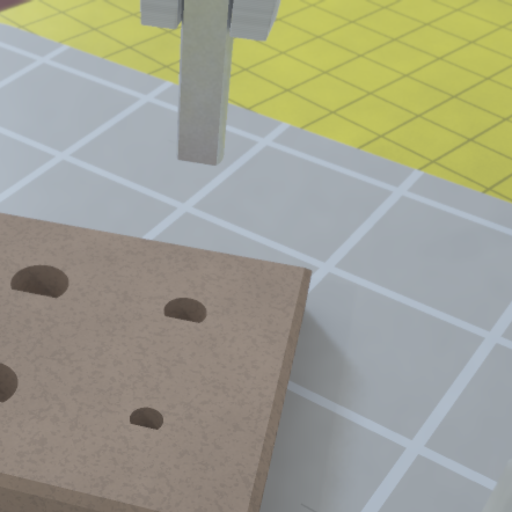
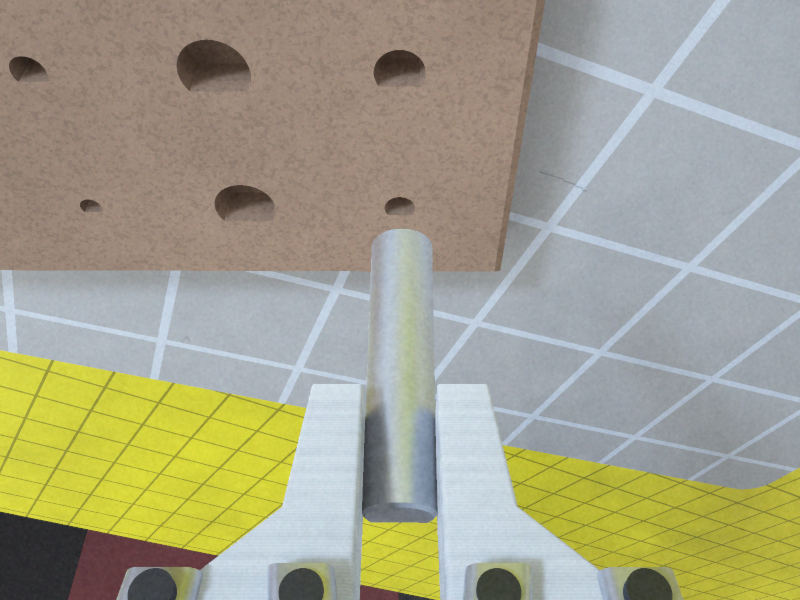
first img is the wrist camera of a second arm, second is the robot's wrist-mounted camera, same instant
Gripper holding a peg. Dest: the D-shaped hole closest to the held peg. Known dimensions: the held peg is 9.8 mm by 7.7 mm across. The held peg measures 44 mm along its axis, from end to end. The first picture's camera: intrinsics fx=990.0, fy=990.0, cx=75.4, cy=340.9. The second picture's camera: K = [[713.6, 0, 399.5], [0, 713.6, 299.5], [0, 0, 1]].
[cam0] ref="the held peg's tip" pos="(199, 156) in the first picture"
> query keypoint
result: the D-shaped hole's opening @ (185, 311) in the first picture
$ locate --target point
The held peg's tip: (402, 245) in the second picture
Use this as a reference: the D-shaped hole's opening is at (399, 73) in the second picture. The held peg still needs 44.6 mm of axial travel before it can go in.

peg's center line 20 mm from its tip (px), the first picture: (204, 72)
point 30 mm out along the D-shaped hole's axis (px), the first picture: (194, 207)
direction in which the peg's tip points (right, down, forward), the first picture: [0.04, 0.67, 0.75]
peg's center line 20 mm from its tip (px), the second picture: (400, 354)
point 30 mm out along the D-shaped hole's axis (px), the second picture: (398, 174)
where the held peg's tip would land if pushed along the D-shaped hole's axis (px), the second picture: (402, 83)
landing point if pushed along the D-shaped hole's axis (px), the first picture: (185, 318)
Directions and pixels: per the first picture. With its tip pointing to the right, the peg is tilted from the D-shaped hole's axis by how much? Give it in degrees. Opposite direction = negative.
1
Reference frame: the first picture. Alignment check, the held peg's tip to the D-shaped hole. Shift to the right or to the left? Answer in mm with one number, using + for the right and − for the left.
-0.2
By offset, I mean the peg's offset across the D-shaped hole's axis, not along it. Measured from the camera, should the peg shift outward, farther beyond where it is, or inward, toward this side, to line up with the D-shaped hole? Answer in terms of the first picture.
Outward
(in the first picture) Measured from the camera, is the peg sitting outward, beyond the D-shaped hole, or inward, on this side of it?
Inward
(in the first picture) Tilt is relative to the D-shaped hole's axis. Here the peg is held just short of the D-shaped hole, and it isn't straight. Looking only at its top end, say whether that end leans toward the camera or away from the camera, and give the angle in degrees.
Toward the camera, 6°
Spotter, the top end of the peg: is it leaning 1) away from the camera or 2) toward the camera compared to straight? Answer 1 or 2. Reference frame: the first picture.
2
